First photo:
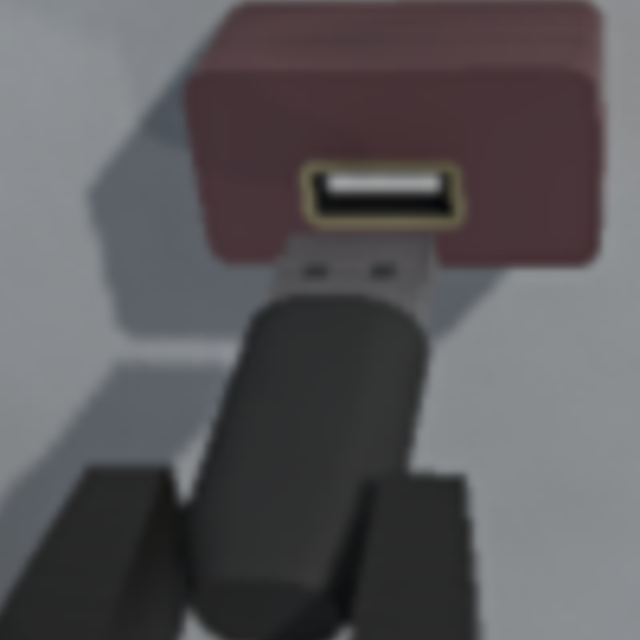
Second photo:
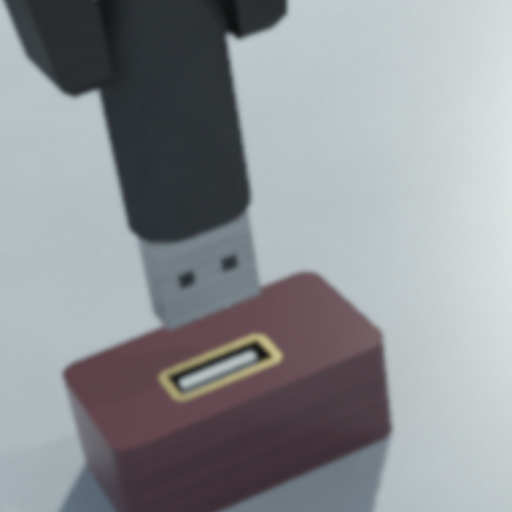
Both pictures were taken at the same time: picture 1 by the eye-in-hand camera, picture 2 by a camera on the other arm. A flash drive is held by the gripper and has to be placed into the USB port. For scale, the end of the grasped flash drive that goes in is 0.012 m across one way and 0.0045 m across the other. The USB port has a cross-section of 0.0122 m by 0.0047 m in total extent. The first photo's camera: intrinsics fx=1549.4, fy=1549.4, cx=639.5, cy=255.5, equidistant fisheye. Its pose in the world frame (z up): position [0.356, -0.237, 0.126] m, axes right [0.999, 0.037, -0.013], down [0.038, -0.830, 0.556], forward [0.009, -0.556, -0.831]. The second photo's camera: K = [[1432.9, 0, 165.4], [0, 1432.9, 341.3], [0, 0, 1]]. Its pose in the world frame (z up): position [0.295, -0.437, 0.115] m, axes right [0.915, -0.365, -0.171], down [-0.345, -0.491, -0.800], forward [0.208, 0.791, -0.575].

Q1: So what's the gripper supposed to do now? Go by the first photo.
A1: It's lined up and straight, so slide it straight in.
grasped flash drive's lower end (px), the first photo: (363, 254)
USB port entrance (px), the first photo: (382, 195)
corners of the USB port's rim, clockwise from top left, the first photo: (309, 171), (450, 171), (454, 218), (316, 218)
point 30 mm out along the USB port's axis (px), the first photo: (319, 418)
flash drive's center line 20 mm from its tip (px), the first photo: (320, 411)
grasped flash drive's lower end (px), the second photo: (207, 304)
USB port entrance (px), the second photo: (220, 367)
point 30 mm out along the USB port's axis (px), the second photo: (177, 143)
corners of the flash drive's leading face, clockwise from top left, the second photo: (152, 313), (245, 276), (263, 294), (168, 332)
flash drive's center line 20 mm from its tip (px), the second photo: (178, 150)
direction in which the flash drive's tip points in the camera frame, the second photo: [0.17, 0.80, 0.58]
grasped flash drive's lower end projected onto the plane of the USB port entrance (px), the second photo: (219, 367)
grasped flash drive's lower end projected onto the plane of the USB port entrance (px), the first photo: (381, 195)
